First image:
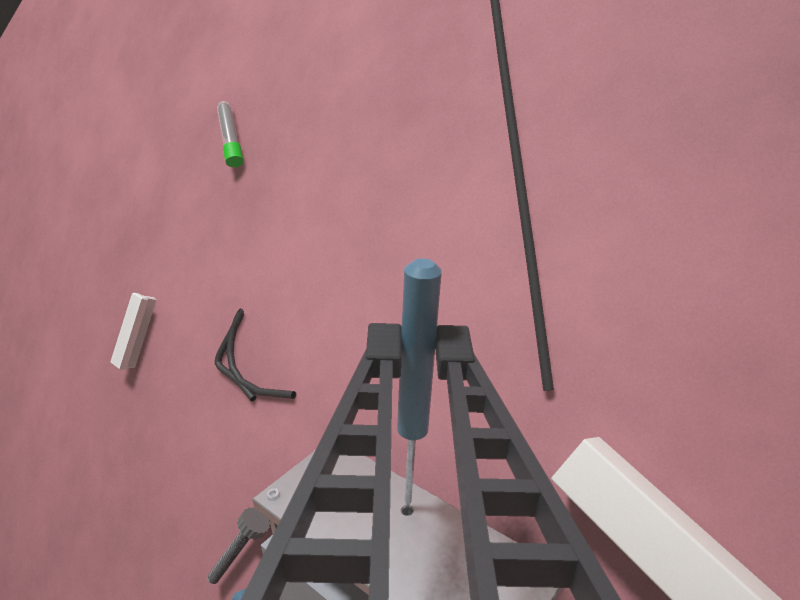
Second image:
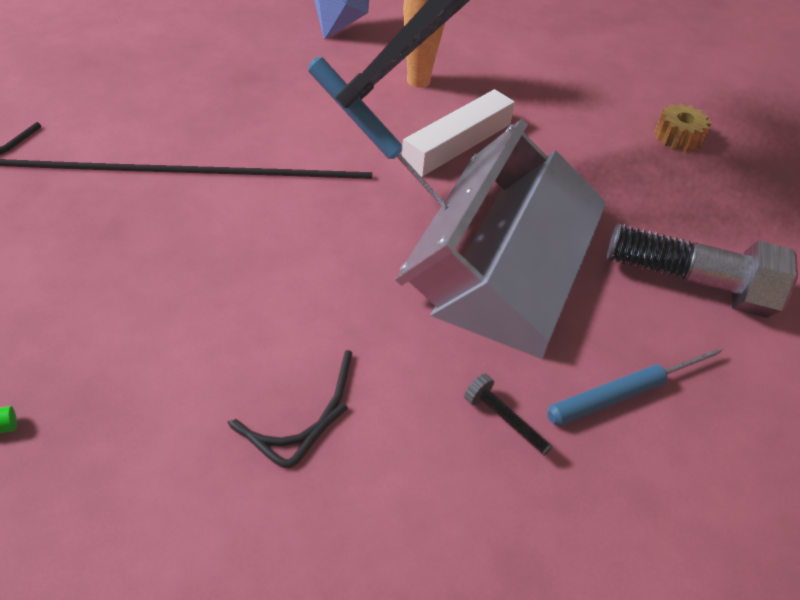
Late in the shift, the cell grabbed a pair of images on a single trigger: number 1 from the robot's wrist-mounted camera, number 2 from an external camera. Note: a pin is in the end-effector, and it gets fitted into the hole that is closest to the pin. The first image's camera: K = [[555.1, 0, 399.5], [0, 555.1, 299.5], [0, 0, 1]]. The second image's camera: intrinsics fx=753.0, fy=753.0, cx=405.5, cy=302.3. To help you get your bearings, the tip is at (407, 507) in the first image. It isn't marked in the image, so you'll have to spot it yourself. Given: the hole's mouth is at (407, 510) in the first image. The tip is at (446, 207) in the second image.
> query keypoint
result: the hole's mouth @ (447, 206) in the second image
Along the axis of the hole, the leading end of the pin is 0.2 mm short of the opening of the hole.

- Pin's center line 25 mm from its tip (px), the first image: (410, 456)
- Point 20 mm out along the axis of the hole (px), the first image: (403, 467)
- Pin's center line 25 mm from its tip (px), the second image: (412, 170)
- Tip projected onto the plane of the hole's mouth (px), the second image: (446, 208)
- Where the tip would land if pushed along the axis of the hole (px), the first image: (407, 508)

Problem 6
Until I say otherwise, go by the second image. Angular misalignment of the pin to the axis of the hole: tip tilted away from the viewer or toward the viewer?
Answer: Toward

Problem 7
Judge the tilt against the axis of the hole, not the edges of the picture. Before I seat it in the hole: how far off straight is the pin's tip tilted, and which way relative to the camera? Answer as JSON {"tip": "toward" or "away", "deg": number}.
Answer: {"tip": "toward", "deg": 6}

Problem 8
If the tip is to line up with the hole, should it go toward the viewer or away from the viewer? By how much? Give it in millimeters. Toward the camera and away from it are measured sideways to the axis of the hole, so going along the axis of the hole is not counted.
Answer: 0.1 mm toward

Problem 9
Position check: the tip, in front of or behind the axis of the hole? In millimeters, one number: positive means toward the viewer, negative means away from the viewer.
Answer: -0.1

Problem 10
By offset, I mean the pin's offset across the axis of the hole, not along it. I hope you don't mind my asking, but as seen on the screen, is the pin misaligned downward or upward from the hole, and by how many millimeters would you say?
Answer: Downward, 0.9 mm

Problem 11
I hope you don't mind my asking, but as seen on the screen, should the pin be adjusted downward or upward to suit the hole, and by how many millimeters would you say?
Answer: Upward, 0.9 mm

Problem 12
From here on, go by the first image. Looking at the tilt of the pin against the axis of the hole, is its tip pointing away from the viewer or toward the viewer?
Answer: Away

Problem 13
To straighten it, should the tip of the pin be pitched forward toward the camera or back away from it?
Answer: The tip should be pitched forward toward the camera.
